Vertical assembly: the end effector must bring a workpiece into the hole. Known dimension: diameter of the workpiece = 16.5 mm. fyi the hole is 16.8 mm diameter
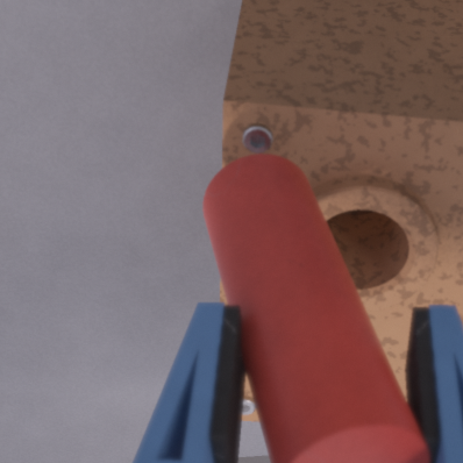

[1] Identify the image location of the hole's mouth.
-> [359, 254]
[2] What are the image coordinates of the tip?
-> [257, 203]
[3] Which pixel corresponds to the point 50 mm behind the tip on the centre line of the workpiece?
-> [346, 454]
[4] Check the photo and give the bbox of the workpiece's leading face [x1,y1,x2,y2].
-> [203, 154, 311, 248]
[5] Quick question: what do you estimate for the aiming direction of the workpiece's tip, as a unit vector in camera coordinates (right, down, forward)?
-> [-0.23, -0.69, 0.69]
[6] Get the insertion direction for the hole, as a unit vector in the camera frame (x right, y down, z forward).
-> [0.02, -0.71, 0.70]
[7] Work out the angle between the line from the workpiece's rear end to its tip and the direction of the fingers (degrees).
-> 16°
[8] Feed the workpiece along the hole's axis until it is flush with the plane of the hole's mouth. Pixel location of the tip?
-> [260, 176]
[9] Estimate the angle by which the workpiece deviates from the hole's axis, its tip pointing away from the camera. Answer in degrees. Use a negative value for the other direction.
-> 1
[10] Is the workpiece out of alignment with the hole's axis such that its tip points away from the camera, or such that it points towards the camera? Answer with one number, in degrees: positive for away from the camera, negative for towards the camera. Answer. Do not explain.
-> 1
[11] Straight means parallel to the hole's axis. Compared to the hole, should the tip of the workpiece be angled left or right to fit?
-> Right.
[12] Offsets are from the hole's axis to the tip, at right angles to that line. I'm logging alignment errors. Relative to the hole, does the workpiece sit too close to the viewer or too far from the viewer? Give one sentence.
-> It sits too close to the viewer.
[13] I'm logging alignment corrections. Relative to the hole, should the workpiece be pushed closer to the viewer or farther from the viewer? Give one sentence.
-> It should be pushed farther from the viewer.
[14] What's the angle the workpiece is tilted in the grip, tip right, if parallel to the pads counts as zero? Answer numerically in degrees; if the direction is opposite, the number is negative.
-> -15
